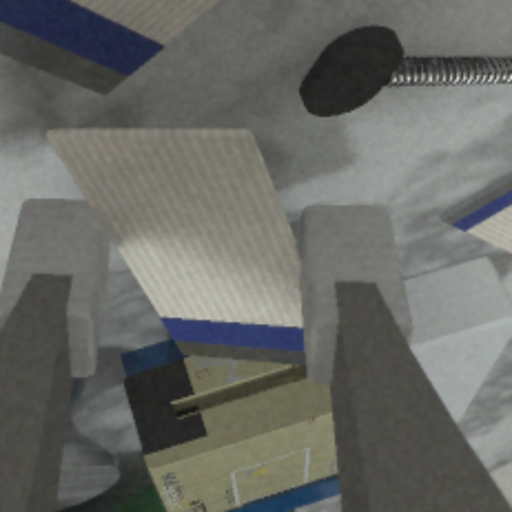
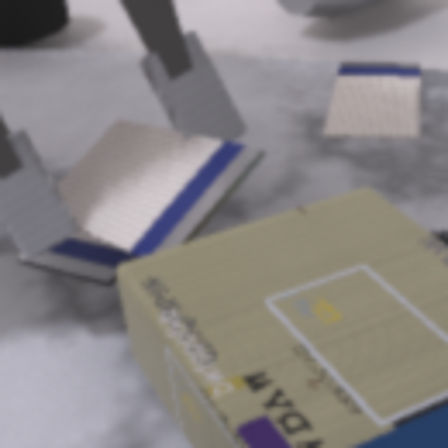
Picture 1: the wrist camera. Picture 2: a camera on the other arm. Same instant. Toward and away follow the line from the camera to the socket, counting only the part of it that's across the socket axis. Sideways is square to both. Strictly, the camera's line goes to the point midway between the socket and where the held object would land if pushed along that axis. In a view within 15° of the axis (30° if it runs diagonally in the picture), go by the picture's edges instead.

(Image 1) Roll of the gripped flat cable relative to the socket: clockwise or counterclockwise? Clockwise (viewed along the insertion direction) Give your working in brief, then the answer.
Across its leading end, its midline runs from (184, 350) to (344, 364)
Matched to the socket, that would run from (184, 388) to (339, 326)
So it's rolled about 29° clockwise
=> clockwise

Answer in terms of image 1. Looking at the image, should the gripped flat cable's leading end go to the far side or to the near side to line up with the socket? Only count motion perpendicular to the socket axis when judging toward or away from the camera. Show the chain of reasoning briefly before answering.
Image 1: leading end at (261, 357), socket at (250, 386)
Image 2: leading end at (215, 208), socket at (254, 271)
Let g be the gap along the axis, d the offset away from image 1's camera, and s the offset to the right in image 1
s ≈ 1.7 mm
In image 1 it looks 3.6 mm out along the axis: 0.31 g + 0.95 d - 0.02 s = 3.6
In image 2 it looks 10.0 mm out along the axis: 0.64 g - 0.73 d - 0.21 s = 10.0
Solving: g = 15.0 mm, d = -1.1 mm
=> far side

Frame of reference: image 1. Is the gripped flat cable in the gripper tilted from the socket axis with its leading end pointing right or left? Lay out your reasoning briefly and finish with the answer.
Leading end at (261, 357)
30 mm back along its center line: (196, 231)
If it were straight, that would be at (256, 262)
The difference has a component of 59.2 px left
At about 9.23 px/mm, that's 59.2 / 9.23 = 6.4 mm
Its back end leans asin(6.4 / 30) = 12° that way, so its leading end points right
=> right

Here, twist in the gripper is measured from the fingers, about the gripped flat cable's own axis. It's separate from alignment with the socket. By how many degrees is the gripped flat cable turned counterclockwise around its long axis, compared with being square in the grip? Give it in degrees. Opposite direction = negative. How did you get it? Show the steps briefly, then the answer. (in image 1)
Across its leading end, its midline runs from (184, 350) to (344, 364)
Square in the fingers, that would run from (181, 366) to (345, 348)
So it's rolled about 13° clockwise
=> -13

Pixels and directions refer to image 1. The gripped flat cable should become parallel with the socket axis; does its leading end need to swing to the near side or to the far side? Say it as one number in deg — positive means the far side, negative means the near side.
9
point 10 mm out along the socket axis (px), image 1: (248, 363)
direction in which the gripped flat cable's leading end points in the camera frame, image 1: [0.31, 0.60, 0.74]
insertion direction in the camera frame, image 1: [0.10, 0.50, 0.86]
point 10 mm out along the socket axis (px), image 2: (221, 236)
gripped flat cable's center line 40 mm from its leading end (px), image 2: (96, 169)
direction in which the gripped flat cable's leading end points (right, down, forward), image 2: [0.66, 0.25, -0.71]
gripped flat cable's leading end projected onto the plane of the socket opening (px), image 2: (263, 258)
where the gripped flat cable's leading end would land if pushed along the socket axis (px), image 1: (263, 393)
